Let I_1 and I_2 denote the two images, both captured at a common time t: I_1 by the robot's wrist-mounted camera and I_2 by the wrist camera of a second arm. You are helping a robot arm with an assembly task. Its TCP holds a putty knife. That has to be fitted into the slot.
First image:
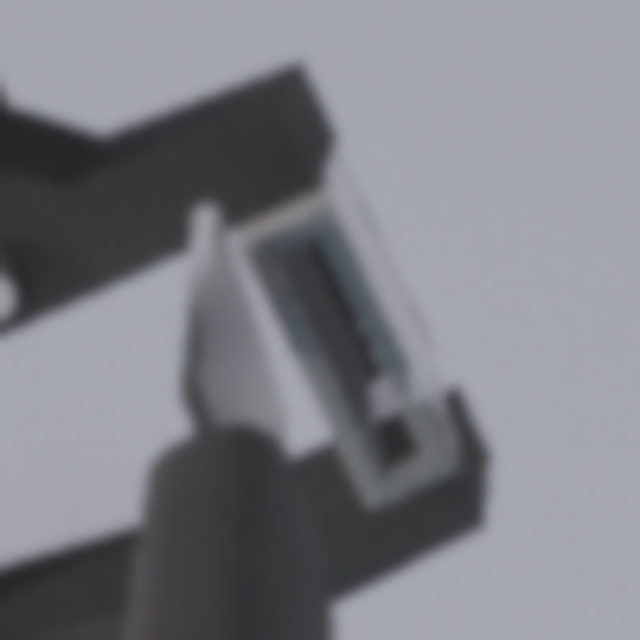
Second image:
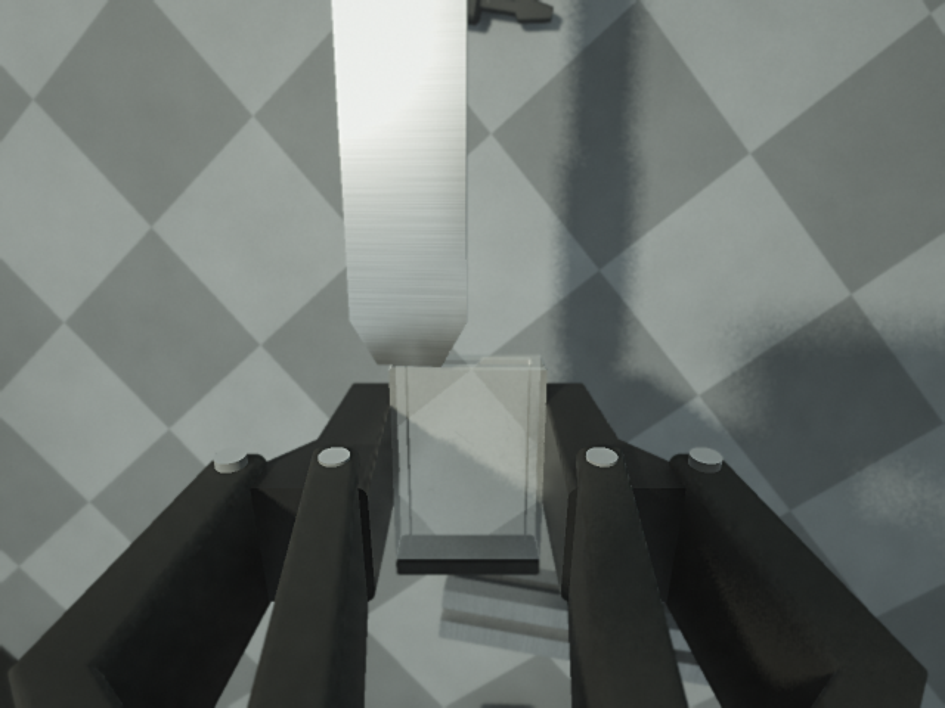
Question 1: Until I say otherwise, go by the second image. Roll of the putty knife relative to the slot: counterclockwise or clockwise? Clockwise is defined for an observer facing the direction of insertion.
Clockwise

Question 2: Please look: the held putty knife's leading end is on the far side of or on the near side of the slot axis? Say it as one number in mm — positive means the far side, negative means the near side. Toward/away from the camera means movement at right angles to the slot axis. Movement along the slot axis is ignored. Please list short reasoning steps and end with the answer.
The second image: leading end at x=409, y=365, slot at x=467, y=360
The first image: leading end at x=243, y=293, slot at x=351, y=360
Let g be the gap along the axis, d the offset away from the second image's camera, and s the offset to the right in the second image
s ≈ -10.7 mm
In the second image it looks -0.8 mm out along the axis: 0.96 g + 0.27 d + 0.01 s = -0.8
In the first image it looks -9.2 mm across the axis (right is positive): 0.93 d + 0.37 s = -9.2
Solving: g = 0.9 mm, d = -5.6 mm
Final answer: -5.6

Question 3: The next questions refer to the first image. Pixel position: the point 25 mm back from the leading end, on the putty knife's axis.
x=241, y=368

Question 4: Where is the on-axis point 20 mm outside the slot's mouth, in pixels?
x=358, y=423

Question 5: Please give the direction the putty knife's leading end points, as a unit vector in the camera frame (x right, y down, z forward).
[0.01, -0.41, 0.91]

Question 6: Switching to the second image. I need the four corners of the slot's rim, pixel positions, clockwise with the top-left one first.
x=407, y=357, x=528, y=357, x=531, y=363, x=404, y=363

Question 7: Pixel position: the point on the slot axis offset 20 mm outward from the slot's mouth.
x=467, y=253

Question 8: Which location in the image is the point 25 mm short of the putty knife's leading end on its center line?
x=405, y=221

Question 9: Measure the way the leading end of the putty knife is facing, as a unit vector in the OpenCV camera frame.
[0.00, 0.96, 0.26]

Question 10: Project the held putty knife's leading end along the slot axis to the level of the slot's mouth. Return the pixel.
x=409, y=369

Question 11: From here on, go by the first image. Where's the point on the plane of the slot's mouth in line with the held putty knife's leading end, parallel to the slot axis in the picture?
x=243, y=291

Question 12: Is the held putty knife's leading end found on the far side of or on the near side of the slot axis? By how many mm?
7.2 mm to the near side

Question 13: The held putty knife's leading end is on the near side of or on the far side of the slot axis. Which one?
Near side
